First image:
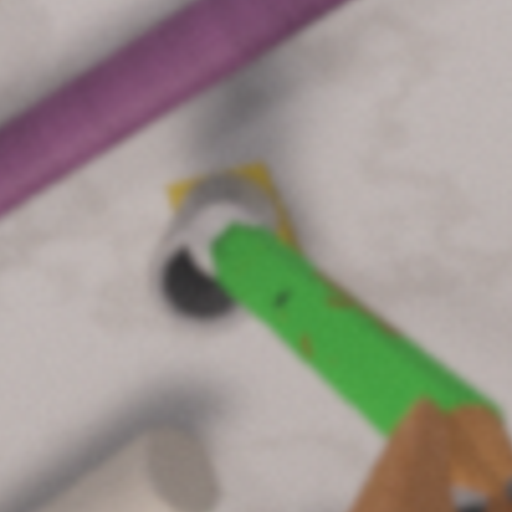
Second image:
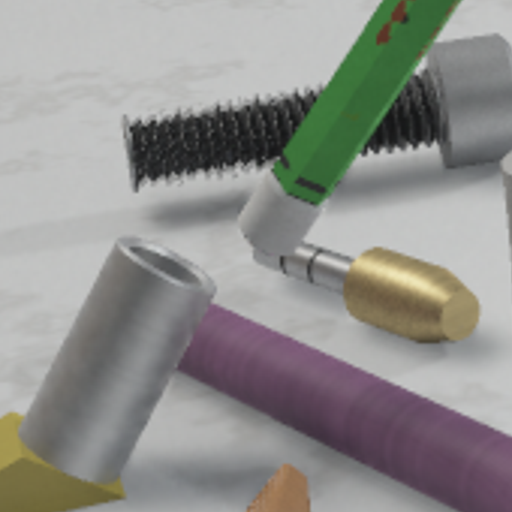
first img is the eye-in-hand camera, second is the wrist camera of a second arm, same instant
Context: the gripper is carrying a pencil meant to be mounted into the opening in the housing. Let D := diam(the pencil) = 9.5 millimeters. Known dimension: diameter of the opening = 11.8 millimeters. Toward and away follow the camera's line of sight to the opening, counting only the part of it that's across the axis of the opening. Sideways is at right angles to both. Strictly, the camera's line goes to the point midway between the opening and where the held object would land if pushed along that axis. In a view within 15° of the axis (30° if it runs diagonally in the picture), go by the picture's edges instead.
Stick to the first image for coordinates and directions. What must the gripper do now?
Tilt the pencil's rear end 18 degrees left and 12 degrees away from the camera, pivoting on its leading end. Shift the pencil 11 mm away from the camera. Then push it straight in.
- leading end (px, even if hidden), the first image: [220, 235]
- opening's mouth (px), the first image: [202, 283]
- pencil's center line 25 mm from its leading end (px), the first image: [270, 278]
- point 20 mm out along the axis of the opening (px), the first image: [184, 329]
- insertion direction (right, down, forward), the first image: [0.00, -0.18, 0.98]
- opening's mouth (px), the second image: [168, 262]
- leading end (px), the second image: [264, 237]
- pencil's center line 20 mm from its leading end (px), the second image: [333, 134]
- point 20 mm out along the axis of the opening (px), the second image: [232, 140]
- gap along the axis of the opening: 10 mm
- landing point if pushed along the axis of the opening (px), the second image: [230, 301]
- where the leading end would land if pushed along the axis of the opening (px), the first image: [228, 214]
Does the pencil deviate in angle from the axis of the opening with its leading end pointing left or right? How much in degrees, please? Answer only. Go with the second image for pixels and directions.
left, 5 degrees
